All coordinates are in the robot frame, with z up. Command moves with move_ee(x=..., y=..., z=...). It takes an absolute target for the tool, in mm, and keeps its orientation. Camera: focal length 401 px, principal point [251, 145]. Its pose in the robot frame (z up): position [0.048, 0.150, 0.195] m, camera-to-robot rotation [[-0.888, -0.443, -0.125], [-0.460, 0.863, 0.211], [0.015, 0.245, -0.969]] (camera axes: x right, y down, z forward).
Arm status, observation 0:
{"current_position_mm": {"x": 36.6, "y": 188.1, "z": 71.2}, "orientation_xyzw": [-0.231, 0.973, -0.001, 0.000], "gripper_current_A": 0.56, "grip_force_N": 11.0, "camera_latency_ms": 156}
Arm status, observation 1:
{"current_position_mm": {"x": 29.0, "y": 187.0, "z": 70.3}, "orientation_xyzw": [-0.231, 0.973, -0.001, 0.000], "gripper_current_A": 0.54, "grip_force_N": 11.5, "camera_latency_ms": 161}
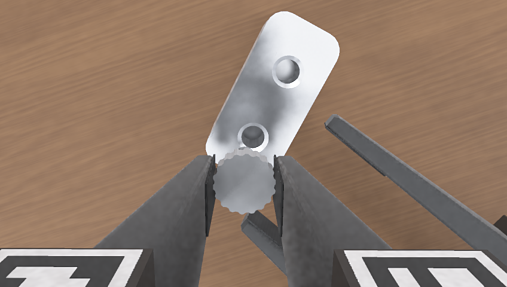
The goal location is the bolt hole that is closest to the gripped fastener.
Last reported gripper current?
0.54 A
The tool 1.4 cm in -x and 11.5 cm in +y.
move_ee(x=15.0, y=302.0, z=70.3)
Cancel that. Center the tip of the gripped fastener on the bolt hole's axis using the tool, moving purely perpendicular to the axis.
move_ee(x=27.7, y=182.1, z=70.3)
